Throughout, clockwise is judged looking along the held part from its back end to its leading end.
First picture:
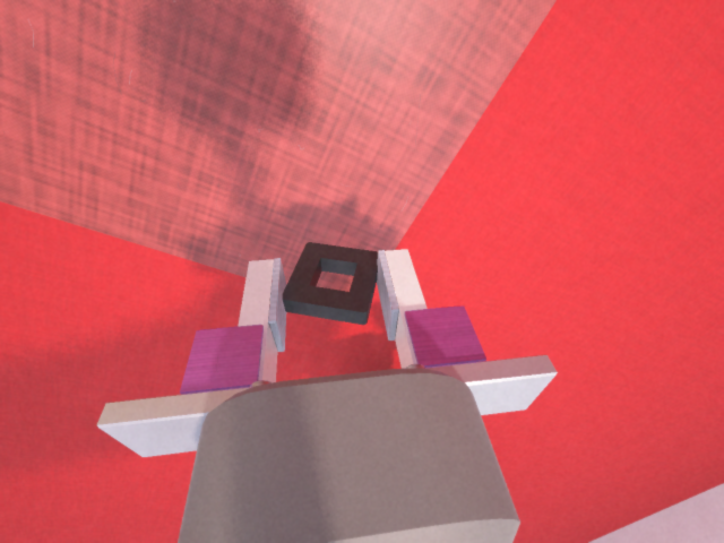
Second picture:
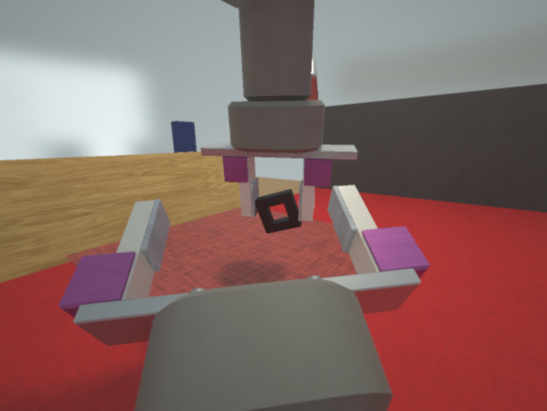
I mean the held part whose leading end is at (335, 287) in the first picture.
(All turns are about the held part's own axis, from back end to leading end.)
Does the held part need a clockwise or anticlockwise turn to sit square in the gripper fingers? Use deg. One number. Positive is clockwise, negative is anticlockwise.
-18.1

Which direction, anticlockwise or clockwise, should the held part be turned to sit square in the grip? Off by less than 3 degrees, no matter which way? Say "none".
anticlockwise
